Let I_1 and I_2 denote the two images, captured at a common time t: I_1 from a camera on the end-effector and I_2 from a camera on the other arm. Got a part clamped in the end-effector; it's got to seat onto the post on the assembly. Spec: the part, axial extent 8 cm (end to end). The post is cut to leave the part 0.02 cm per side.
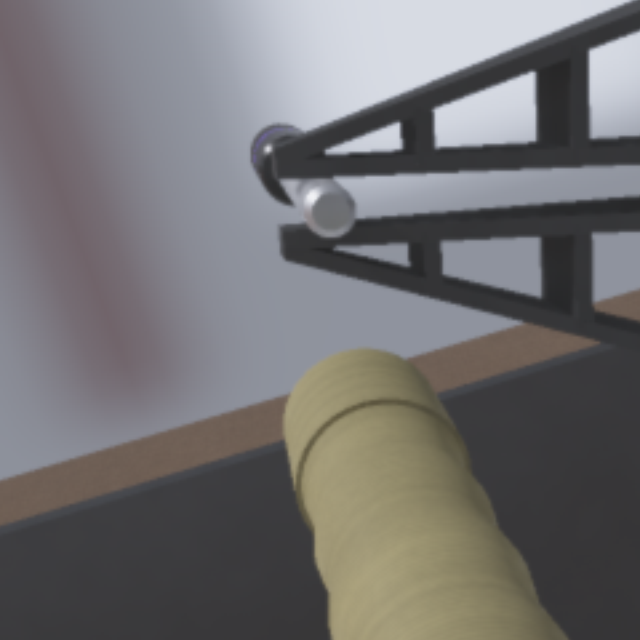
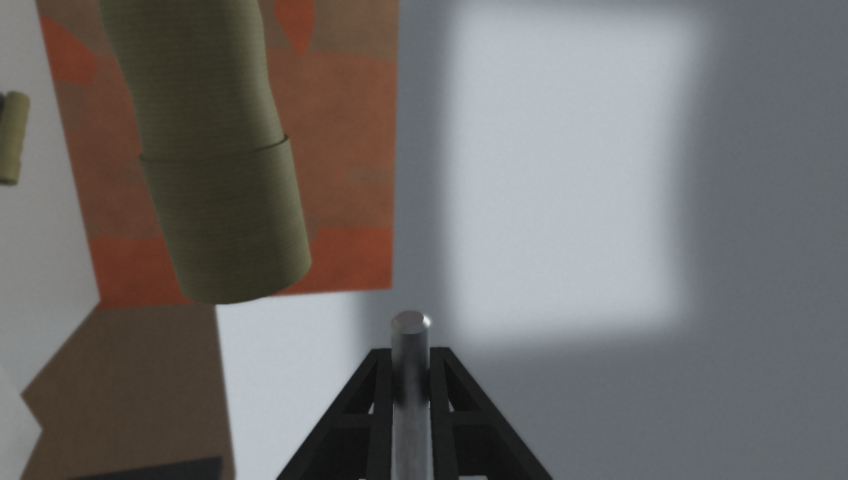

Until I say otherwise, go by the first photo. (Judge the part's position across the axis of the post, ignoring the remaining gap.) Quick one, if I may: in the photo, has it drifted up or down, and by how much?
Down, 22.7 mm
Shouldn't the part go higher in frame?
Yes
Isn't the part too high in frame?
No
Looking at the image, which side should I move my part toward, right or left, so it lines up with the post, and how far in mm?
Left, 1.5 mm
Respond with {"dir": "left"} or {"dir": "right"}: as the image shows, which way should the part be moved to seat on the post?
{"dir": "left"}
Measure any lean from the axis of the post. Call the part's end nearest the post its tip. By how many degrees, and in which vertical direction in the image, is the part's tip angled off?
3° up
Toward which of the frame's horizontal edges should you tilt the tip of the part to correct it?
Toward the bottom edge
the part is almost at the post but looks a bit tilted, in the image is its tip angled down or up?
its tip is angled up.
